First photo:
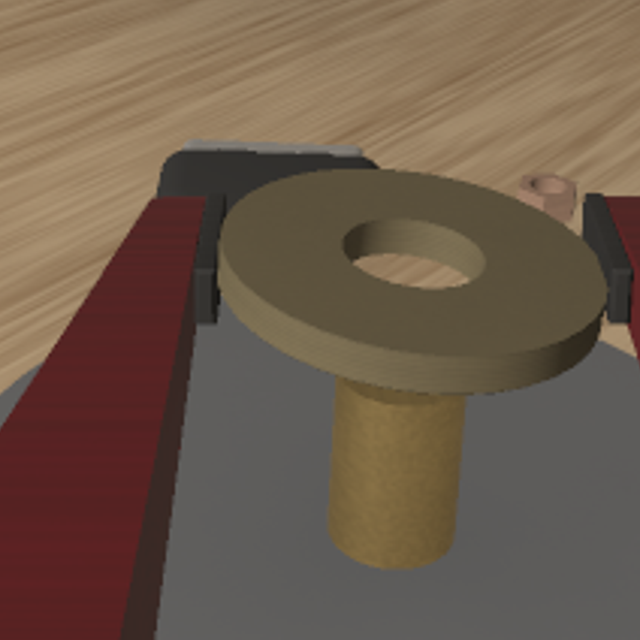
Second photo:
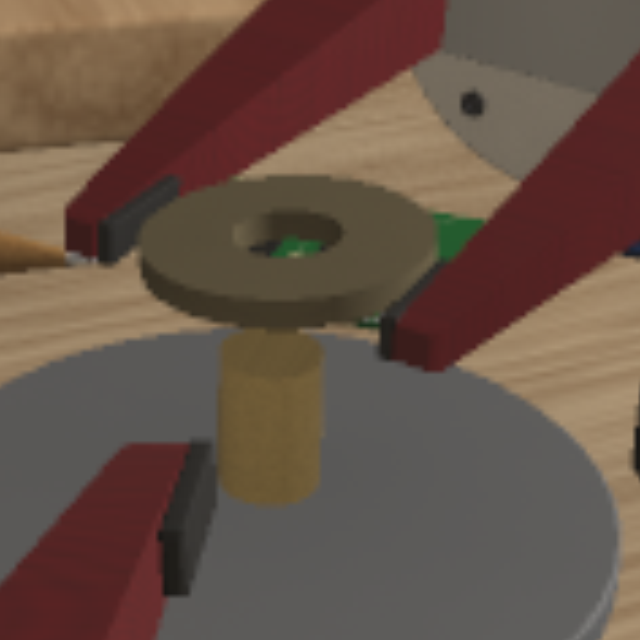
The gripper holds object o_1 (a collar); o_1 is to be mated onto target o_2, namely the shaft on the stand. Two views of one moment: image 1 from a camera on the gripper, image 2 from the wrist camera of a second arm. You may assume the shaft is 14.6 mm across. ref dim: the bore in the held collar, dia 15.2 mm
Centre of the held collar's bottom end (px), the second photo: (288, 262)
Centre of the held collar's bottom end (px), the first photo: (408, 288)
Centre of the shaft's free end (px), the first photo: (402, 369)
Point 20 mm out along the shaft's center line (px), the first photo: (413, 204)
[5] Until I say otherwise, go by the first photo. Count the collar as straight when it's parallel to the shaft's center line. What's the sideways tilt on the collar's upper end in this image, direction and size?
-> Right, 4°
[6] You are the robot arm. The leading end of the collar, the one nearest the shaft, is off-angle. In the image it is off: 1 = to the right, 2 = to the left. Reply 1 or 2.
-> 2
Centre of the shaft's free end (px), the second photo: (271, 352)
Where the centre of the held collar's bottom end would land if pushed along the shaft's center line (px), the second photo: (286, 340)
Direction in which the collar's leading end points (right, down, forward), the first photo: [-0.11, 0.95, 0.29]
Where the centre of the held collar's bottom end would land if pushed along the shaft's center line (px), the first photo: (401, 389)
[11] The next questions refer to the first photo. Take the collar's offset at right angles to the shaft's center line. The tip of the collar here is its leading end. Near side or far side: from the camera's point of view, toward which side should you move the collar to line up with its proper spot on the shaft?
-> Far side
